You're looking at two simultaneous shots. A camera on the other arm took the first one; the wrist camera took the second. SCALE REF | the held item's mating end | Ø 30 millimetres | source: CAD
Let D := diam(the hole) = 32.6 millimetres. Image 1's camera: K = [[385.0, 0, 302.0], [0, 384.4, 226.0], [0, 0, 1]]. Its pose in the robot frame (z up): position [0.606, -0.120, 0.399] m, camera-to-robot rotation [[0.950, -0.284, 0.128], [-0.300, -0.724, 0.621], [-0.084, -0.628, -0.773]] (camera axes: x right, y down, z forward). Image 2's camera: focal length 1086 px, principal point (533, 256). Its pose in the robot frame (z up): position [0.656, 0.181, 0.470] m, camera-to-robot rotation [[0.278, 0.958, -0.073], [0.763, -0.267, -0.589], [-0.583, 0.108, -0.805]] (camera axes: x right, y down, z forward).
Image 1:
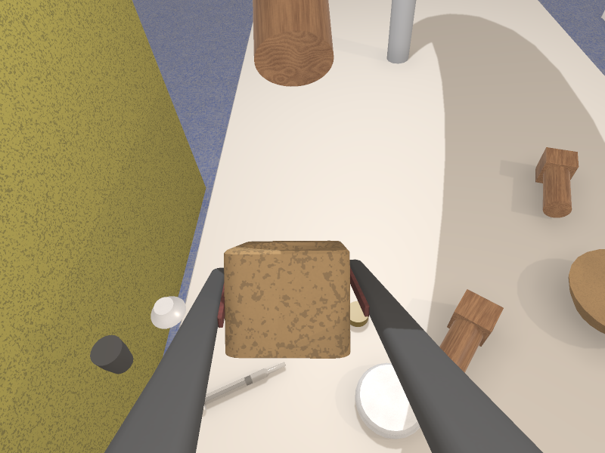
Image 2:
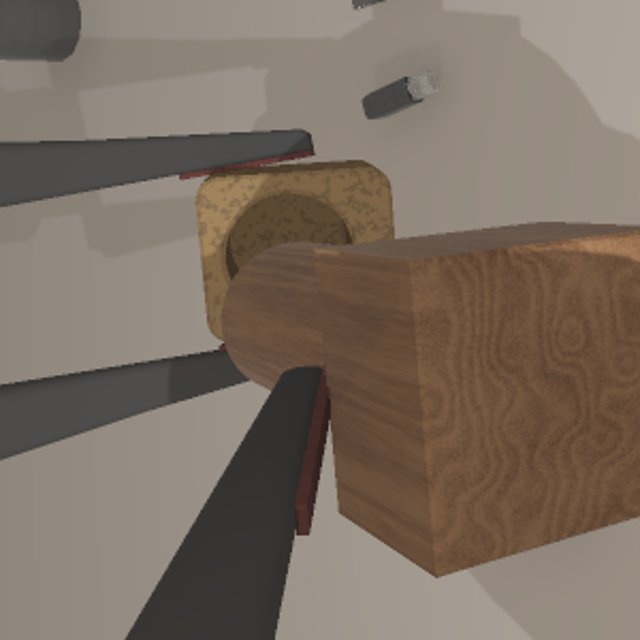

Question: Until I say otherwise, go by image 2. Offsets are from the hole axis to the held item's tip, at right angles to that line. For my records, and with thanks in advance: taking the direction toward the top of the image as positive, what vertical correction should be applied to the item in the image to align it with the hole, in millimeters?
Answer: +2 mm
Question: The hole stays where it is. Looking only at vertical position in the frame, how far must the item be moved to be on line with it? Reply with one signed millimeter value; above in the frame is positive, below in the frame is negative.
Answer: +2 mm
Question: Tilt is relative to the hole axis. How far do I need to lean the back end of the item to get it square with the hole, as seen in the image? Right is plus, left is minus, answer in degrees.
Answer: -18°
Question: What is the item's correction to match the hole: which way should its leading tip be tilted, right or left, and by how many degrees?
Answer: Right, 18 degrees
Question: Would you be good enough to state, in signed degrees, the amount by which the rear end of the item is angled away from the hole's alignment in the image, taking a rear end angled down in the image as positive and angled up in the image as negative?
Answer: -4°
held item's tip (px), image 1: (294, 61)
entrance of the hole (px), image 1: (290, 245)
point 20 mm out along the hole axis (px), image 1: (290, 193)
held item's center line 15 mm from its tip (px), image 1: (292, 29)
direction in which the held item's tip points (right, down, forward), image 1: [0.06, 0.96, -0.29]
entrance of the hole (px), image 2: (290, 256)
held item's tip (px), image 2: (297, 317)
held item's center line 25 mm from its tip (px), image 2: (345, 331)
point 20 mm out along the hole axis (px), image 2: (292, 268)
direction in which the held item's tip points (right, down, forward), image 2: [-0.53, -0.05, 0.85]
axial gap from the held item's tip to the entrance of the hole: 70 mm
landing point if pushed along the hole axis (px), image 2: (290, 264)
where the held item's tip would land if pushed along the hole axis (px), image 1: (295, 245)
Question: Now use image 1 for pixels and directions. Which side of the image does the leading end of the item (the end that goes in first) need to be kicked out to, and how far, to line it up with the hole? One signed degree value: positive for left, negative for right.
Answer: 2°
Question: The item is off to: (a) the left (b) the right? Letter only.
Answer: b
